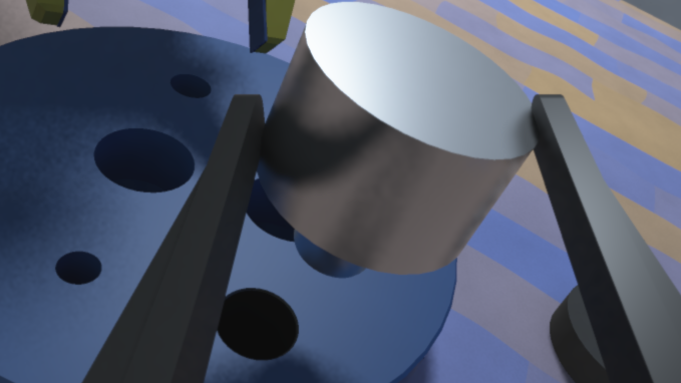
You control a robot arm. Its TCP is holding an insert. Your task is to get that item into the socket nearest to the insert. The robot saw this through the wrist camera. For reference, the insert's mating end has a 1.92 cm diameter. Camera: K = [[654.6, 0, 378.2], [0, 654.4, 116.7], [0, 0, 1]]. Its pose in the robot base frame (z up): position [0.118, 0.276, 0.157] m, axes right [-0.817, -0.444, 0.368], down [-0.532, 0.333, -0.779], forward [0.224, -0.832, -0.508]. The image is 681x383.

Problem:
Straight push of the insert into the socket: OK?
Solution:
Not yet. Swing the insert's rear end 2.0° to the left, pivoting on its bottom. Shift the insert 8 mm to the left and 9 mm nearer to the camera. Then slide it straight in.

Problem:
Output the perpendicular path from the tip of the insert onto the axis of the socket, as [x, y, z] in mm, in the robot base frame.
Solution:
[5.6, 10.6, 0.0]

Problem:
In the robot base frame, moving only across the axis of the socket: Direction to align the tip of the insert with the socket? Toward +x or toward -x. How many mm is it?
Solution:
+x, 6 mm
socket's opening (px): [257, 322]
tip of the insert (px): [331, 247]
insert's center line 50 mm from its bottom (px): [424, 77]
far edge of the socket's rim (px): [272, 293]
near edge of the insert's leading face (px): [320, 272]
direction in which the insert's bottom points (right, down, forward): [-0.40, 0.77, 0.50]
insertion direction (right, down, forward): [-0.37, 0.78, 0.51]
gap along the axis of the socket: 24 mm
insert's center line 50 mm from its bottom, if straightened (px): [415, 73]
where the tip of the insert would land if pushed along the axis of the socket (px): [299, 310]
